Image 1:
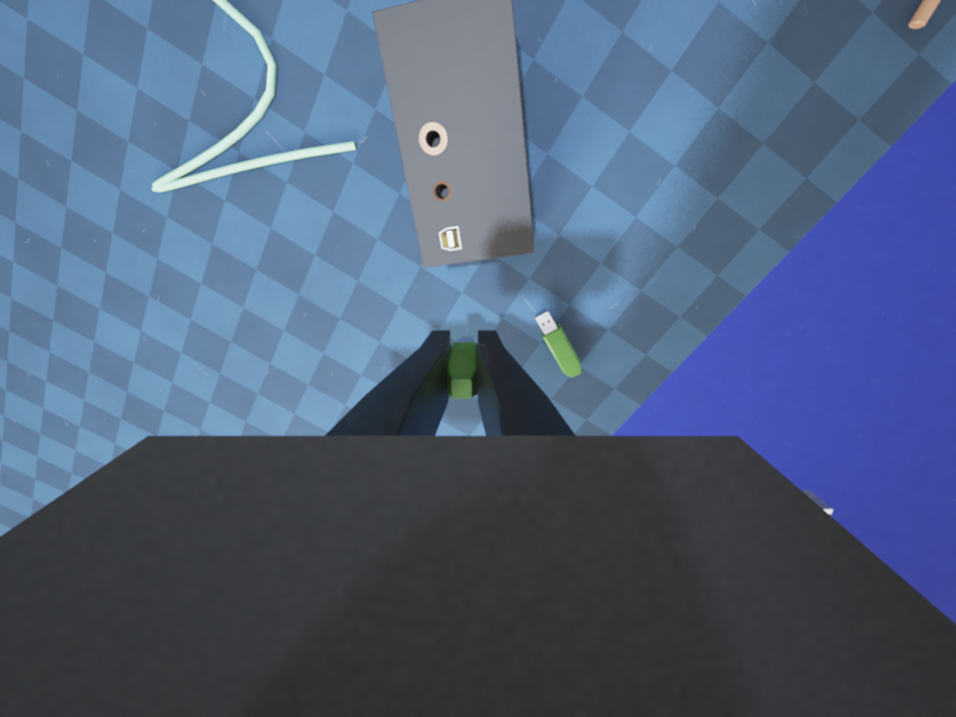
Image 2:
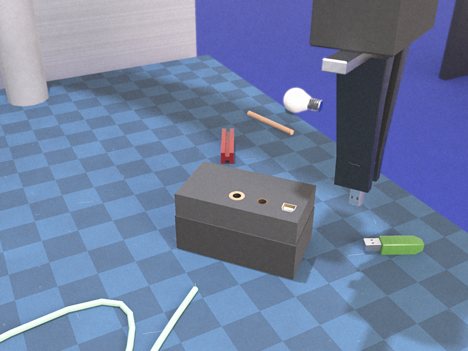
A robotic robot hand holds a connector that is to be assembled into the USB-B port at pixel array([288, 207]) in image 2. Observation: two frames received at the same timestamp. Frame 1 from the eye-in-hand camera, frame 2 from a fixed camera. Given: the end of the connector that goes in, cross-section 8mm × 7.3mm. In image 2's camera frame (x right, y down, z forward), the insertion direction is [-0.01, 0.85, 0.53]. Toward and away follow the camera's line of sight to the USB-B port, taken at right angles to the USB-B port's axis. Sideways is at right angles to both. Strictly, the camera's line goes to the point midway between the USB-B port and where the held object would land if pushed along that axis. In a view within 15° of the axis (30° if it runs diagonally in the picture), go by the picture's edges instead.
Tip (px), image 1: (465, 345)
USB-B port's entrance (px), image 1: (450, 239)
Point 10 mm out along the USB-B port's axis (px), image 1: (446, 241)
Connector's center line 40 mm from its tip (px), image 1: (462, 383)
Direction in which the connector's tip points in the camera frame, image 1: [0.00, -0.36, 0.93]
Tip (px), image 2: (355, 203)
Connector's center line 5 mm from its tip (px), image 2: (356, 196)
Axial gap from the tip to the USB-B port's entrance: 14.3 mm
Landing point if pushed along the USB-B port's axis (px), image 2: (352, 221)
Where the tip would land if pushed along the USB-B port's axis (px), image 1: (469, 333)

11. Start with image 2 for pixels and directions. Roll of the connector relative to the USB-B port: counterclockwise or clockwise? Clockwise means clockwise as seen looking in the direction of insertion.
Clockwise

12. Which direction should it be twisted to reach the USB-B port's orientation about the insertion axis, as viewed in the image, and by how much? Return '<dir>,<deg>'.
counterclockwise,8

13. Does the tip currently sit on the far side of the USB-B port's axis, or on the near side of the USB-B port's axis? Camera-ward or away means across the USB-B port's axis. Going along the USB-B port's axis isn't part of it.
Near side

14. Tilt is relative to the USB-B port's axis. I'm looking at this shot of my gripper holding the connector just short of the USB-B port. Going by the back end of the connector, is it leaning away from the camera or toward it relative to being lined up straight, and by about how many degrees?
Away from the camera, 6°

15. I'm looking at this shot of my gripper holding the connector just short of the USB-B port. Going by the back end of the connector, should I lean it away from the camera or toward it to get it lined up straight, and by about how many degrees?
Toward the camera, 6°
